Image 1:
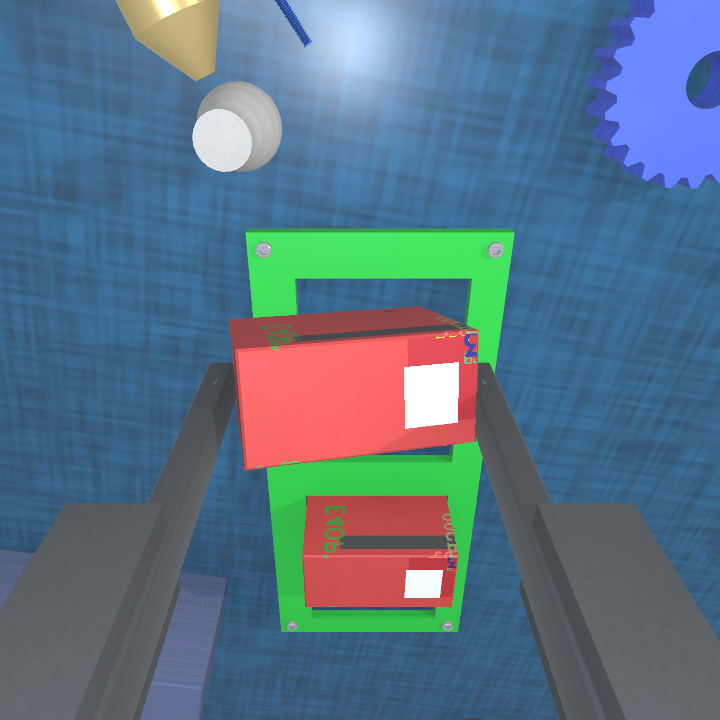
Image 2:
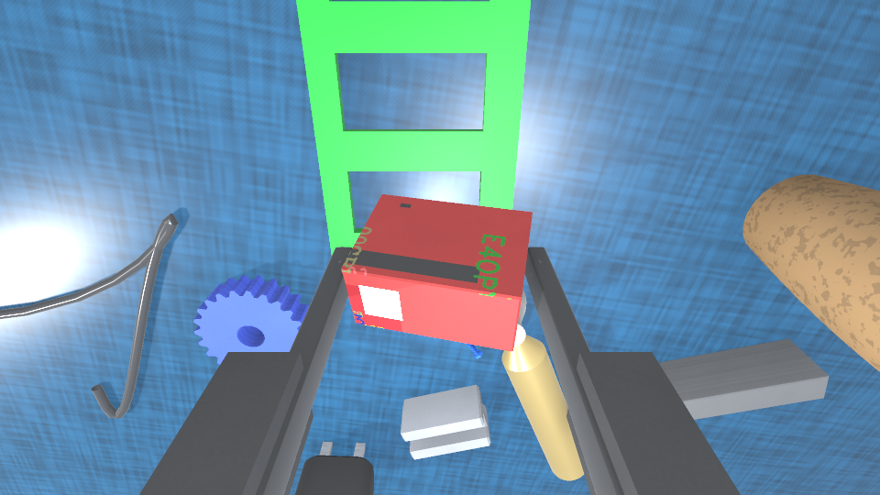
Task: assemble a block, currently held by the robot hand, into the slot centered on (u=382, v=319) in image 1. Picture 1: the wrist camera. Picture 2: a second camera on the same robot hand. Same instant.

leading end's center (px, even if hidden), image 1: [329, 359]
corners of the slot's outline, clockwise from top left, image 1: [294, 278], [472, 278], [463, 357], [298, 357]
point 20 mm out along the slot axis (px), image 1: [385, 346]
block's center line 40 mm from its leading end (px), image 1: [362, 397]
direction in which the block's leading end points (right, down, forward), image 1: [-0.23, -0.23, 0.95]
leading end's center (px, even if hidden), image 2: [455, 230]
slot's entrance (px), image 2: [415, 203]
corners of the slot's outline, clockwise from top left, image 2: [347, 171], [481, 171], [478, 232], [353, 232]
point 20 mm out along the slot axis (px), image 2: [412, 222]
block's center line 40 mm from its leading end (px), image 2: [430, 308]
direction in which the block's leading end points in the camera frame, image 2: [0.23, -0.67, 0.70]
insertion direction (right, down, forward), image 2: [0.00, -0.48, 0.88]
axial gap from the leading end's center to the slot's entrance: 28.0 mm
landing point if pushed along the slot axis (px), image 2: [453, 203]
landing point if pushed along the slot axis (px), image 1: [332, 319]

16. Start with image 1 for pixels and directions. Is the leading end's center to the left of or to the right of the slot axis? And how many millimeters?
left, 17.3 mm

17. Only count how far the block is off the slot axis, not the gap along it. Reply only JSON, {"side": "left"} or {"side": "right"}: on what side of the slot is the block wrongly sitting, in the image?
{"side": "left"}

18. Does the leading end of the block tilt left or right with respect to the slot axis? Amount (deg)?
left, 14°

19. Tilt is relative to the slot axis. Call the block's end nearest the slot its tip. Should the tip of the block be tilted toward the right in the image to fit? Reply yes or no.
yes

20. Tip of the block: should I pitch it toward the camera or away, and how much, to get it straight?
Toward, 15°

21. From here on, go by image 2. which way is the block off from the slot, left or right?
right
